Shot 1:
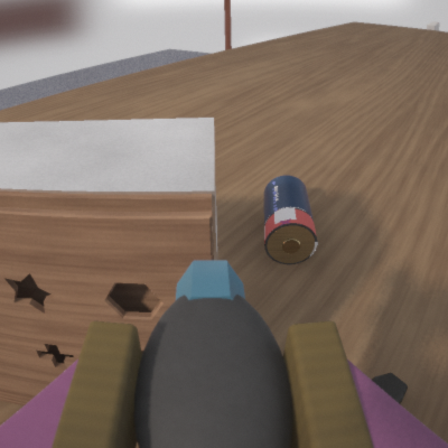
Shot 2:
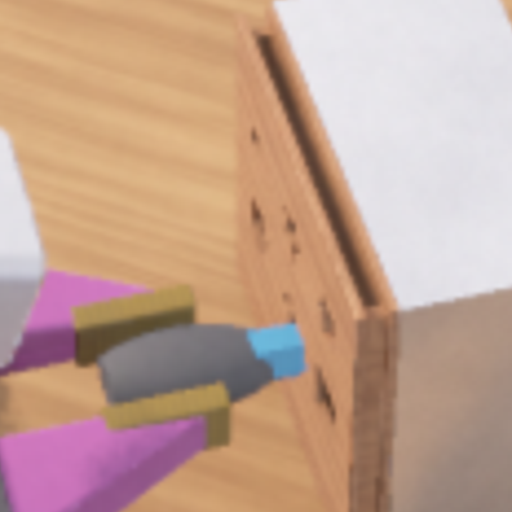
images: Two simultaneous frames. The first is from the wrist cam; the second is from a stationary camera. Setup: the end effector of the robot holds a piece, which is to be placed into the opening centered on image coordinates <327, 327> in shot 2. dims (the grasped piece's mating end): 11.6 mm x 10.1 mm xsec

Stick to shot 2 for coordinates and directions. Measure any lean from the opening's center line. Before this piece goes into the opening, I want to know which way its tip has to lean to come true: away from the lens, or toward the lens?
Toward the lens
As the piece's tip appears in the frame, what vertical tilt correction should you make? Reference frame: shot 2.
Tip tilted up
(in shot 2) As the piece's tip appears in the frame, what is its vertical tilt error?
Tip tilted down
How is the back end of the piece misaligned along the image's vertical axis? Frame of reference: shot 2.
Tilted up
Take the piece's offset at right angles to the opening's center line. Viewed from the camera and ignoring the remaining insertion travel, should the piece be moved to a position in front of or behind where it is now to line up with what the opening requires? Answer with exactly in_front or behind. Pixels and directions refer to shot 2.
behind
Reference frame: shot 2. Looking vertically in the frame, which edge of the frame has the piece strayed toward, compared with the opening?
The bottom edge
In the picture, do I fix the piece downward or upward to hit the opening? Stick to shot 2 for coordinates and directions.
Fix it upward in the picture.
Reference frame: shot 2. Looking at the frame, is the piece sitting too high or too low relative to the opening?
Too low
